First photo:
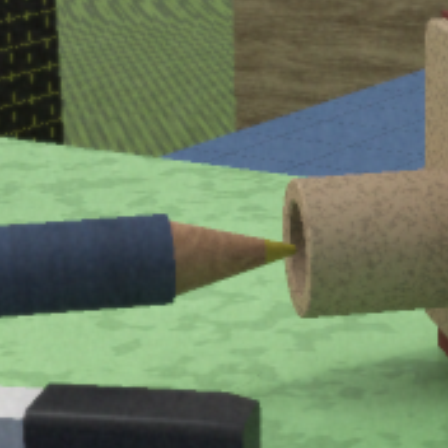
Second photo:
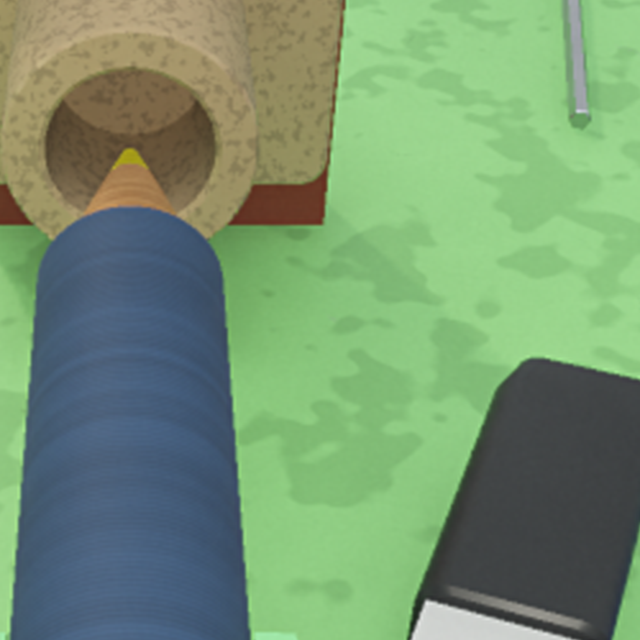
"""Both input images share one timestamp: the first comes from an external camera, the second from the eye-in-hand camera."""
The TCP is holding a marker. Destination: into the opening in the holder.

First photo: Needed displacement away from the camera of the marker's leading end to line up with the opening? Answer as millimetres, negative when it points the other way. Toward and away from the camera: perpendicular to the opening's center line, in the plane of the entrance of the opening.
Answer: -0.1
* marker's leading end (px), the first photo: (295, 249)
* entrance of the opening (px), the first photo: (295, 248)
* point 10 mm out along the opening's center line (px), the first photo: (247, 252)
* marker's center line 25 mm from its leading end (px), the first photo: (173, 258)
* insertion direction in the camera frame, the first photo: [0.99, -0.08, 0.13]
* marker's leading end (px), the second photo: (130, 156)
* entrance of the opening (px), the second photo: (130, 154)
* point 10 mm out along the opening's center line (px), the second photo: (130, 201)
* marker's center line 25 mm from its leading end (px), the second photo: (130, 283)
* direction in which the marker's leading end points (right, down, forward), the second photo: [0.00, -0.70, 0.72]
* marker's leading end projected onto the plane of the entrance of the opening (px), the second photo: (130, 155)
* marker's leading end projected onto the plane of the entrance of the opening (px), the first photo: (295, 249)
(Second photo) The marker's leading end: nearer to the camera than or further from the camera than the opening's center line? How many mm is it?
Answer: 0.1 mm further
